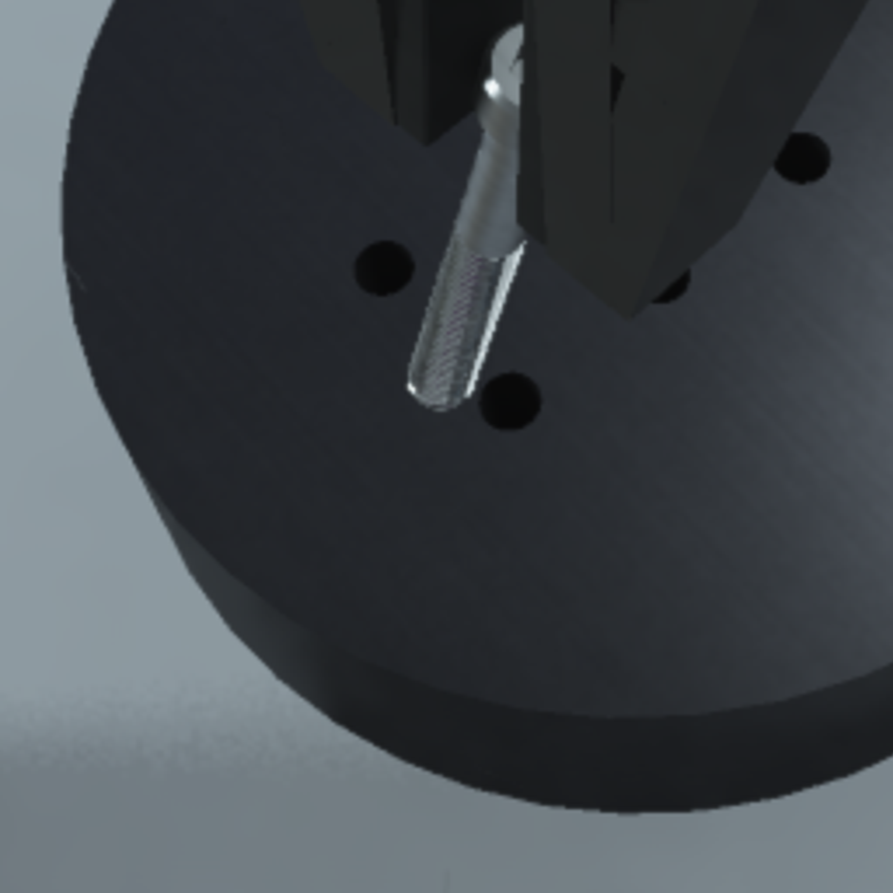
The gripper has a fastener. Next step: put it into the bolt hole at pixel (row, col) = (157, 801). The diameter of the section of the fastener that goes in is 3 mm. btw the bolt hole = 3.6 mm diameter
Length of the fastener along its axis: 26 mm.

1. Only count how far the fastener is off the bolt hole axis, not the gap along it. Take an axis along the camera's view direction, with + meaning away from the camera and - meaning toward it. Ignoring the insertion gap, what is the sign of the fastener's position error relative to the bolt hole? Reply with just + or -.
-
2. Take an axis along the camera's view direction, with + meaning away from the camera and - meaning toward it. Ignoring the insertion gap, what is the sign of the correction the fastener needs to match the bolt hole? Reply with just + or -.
+
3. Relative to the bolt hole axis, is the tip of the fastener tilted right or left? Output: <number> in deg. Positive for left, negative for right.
+14
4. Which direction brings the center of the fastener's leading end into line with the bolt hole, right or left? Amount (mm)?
right, 19.5 mm
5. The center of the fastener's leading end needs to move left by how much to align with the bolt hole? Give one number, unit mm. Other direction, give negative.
-19.5
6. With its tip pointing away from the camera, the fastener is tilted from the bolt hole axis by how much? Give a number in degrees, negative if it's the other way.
-1
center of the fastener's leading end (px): (439, 381)
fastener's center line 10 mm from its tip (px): (475, 275)
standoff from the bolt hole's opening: 30.0 mm
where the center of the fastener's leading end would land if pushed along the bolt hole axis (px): (494, 607)
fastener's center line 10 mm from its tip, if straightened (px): (416, 282)
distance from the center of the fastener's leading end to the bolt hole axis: 32.7 mm
